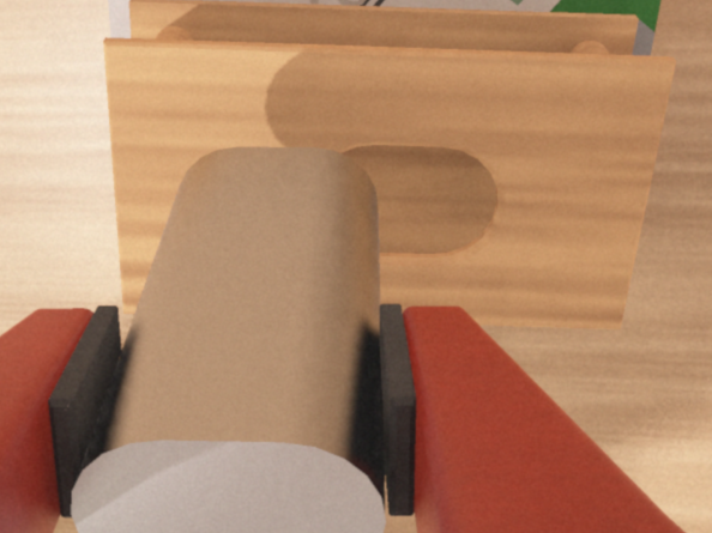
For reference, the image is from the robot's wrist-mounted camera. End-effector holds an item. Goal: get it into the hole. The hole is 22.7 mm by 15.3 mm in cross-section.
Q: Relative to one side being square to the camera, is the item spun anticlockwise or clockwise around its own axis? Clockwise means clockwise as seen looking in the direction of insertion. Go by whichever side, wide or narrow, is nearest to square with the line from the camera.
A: anticlockwise
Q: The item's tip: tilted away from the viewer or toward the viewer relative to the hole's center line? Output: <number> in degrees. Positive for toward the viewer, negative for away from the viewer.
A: +1
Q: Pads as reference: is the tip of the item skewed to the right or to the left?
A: right
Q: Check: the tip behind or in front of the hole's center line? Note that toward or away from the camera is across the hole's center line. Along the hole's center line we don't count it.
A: in front
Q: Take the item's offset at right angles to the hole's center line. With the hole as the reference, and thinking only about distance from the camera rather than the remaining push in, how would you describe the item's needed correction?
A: Further from the camera
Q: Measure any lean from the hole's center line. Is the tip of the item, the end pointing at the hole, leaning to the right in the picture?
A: Yes
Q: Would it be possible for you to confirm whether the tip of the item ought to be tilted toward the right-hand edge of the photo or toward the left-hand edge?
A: It ought to be tilted toward the left-hand edge.
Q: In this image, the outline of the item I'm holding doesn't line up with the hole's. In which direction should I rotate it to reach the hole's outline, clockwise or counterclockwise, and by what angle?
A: Clockwise, 2°.
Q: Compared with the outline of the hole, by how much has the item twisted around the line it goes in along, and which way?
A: Anticlockwise, 2°.
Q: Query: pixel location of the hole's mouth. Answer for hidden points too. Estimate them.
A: (404, 206)
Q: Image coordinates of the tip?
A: (277, 205)
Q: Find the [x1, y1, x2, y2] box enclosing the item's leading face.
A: [178, 146, 376, 260]
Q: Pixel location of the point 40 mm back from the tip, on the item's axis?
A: (232, 491)
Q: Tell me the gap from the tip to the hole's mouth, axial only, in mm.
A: 13.3 mm
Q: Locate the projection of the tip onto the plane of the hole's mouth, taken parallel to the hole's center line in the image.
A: (283, 151)
